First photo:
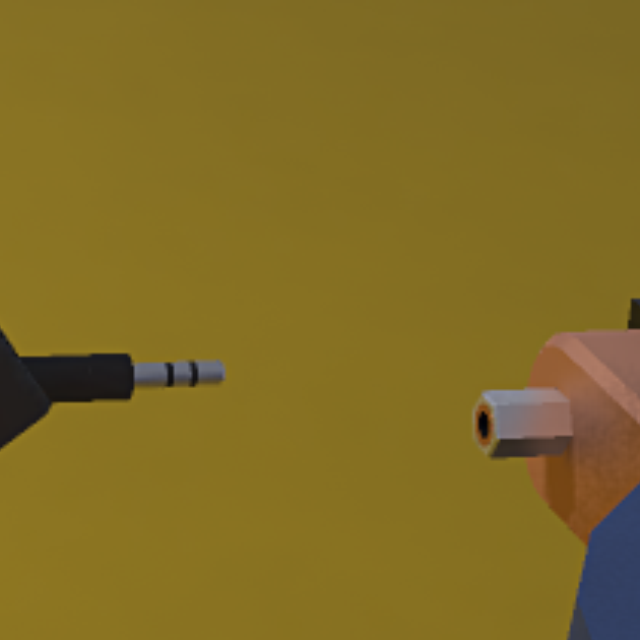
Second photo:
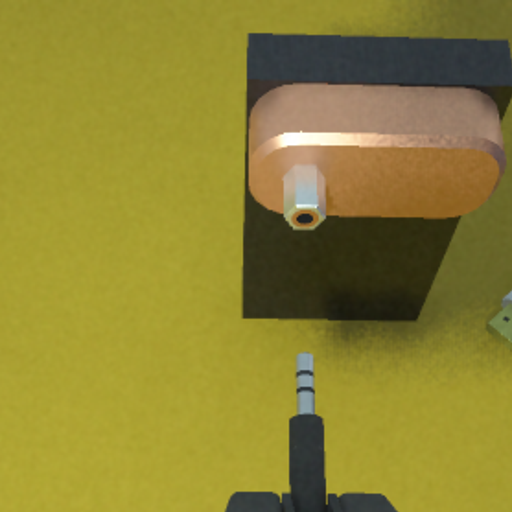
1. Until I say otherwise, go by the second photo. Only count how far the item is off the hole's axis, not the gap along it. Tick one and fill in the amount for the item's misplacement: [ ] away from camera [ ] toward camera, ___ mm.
Toward camera, 9.2 mm
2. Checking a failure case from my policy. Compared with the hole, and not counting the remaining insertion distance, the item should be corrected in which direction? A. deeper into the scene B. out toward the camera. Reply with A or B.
A
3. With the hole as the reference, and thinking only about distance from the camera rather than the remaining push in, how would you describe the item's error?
Closer to the camera than the target
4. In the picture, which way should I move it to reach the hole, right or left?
right
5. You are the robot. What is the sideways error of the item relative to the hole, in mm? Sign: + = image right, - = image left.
-0.9 mm
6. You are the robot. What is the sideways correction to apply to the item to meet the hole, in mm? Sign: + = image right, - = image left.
+0.9 mm
